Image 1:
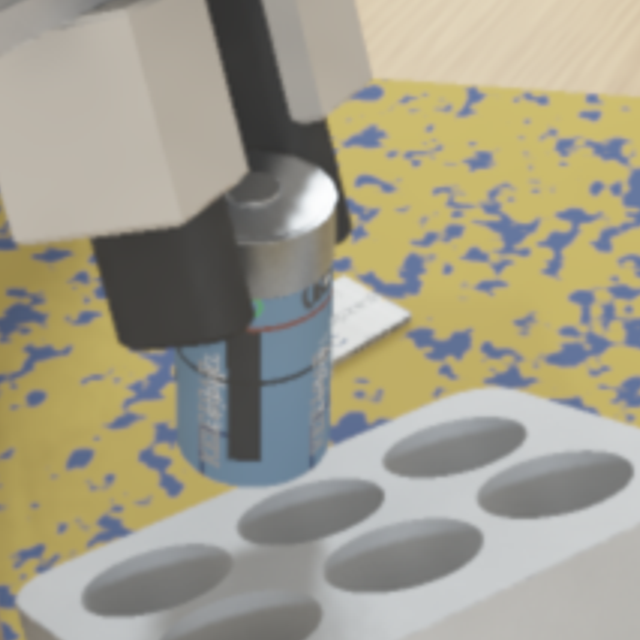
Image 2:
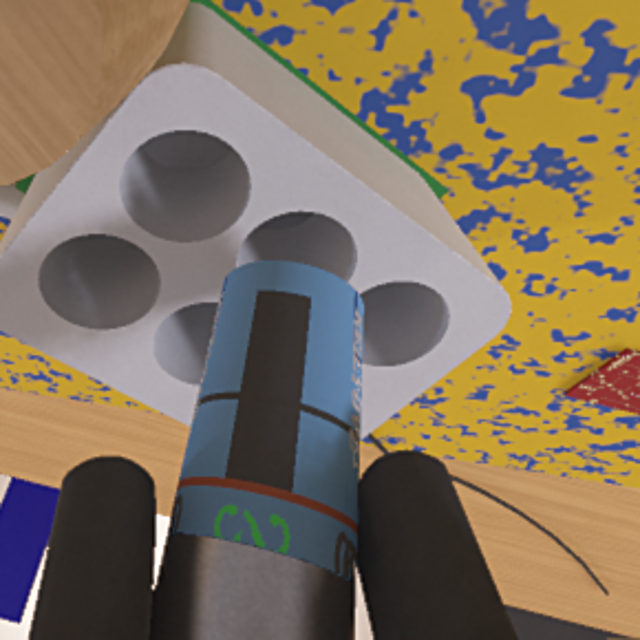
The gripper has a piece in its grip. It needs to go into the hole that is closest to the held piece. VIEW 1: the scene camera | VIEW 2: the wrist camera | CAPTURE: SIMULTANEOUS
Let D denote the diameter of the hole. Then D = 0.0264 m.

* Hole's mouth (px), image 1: (310,510)
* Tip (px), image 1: (253,437)
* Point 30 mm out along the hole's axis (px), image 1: (269,349)
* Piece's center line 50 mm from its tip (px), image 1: (252,193)
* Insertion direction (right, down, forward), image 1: [0.24, 0.94, 0.25]
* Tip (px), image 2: (291,297)
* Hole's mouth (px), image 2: (297,262)
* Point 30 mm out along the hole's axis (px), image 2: (327,380)
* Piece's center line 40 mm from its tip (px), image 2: (257,571)
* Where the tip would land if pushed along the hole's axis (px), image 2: (279,243)
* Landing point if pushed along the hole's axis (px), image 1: (275,522)
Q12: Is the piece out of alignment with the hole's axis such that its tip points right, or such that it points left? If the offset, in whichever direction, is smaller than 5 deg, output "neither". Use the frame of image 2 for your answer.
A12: Right
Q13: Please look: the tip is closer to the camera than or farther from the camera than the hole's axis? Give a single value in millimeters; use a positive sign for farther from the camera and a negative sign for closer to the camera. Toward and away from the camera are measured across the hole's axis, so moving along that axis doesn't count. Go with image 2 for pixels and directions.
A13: -5.9
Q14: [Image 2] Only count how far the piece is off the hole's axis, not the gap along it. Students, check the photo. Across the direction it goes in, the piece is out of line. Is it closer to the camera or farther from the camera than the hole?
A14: Closer
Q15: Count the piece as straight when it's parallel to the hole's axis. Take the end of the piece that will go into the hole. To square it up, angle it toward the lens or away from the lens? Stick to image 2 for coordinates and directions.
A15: Away from the lens
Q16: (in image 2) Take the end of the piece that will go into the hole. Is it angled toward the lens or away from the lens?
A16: Toward the lens
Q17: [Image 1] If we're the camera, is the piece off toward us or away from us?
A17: toward us
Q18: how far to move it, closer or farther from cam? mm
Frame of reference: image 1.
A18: farther, 1.2 mm
